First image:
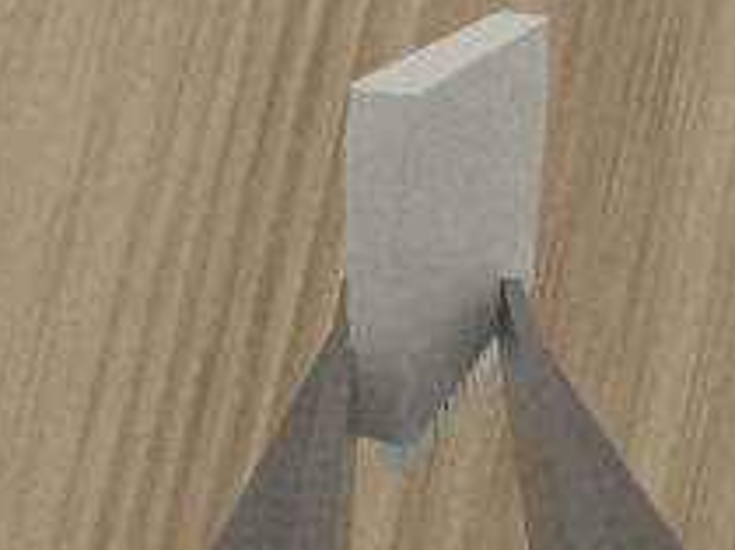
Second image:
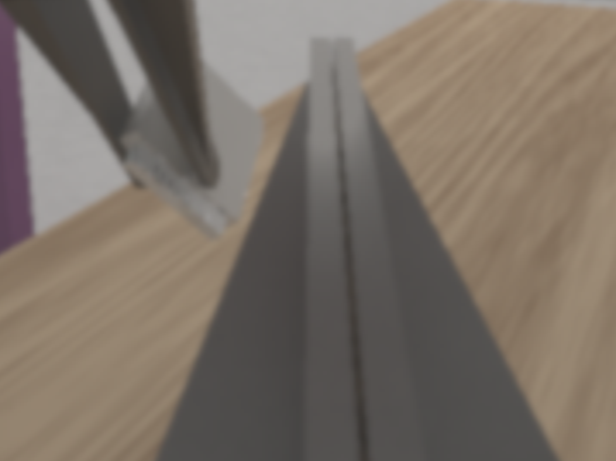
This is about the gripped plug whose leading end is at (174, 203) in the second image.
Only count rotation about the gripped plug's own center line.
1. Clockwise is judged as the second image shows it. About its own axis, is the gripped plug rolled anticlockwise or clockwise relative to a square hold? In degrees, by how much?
26° anticlockwise

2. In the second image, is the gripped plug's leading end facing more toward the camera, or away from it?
toward
